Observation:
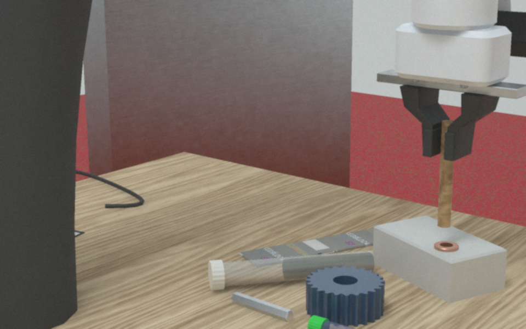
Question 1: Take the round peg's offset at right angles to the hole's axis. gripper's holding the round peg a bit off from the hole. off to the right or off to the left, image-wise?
to the left

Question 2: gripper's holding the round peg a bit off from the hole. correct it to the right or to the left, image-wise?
to the right

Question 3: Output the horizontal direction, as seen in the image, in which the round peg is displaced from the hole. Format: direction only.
left

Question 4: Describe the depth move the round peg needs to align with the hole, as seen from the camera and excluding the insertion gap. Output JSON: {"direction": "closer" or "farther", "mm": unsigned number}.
{"direction": "closer", "mm": 5.2}

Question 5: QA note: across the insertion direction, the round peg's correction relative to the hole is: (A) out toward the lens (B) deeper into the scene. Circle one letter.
A
